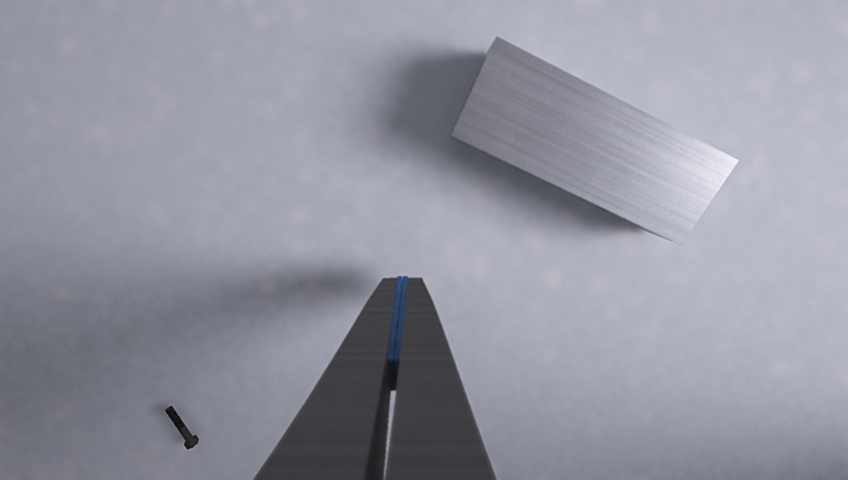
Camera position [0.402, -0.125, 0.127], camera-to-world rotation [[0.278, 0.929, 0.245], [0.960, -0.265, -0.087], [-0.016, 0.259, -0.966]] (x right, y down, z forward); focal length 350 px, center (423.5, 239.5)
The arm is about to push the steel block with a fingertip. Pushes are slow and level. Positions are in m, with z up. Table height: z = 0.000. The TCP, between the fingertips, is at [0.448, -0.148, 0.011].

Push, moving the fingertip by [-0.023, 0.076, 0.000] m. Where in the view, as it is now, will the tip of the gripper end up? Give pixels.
[606, 166]

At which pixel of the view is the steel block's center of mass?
[582, 147]

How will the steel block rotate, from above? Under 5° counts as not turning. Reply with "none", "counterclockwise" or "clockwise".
counterclockwise
